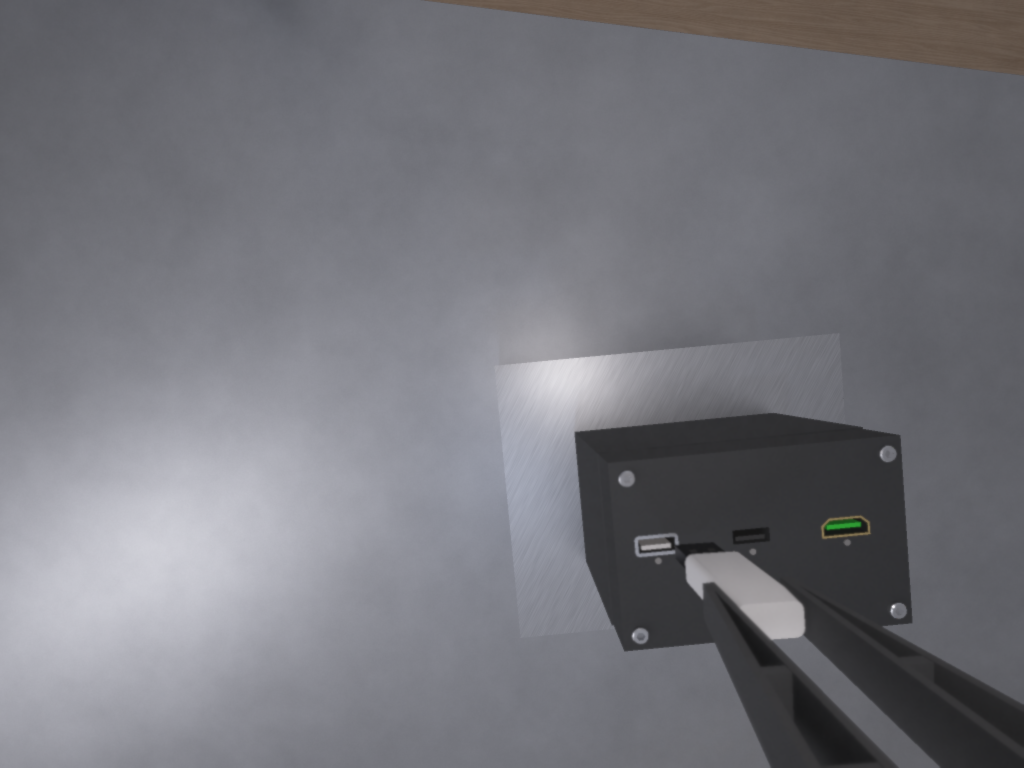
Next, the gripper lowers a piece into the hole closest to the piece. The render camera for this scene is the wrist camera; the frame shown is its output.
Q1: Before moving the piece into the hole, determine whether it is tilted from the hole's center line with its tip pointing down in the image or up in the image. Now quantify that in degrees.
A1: Down, 1°
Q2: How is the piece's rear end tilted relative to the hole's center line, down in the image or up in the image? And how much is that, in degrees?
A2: Up, 1°
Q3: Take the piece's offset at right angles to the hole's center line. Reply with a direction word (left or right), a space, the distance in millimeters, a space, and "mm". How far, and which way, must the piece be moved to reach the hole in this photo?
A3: left 7.8 mm
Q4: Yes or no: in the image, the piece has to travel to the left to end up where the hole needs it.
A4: Yes
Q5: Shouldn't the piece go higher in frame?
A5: No
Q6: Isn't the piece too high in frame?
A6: Yes
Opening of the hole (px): (656, 545)
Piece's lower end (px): (694, 550)
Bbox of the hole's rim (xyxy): [637, 536, 675, 553]
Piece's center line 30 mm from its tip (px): (750, 601)
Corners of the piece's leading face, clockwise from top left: (674, 544), (713, 541), (714, 556), (675, 559)
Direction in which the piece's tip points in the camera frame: [0.00, -0.01, 1.00]
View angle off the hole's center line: 29°
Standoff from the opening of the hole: 10.5 mm
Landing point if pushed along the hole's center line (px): (680, 536)
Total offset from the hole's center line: 8.2 mm
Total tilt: 1°
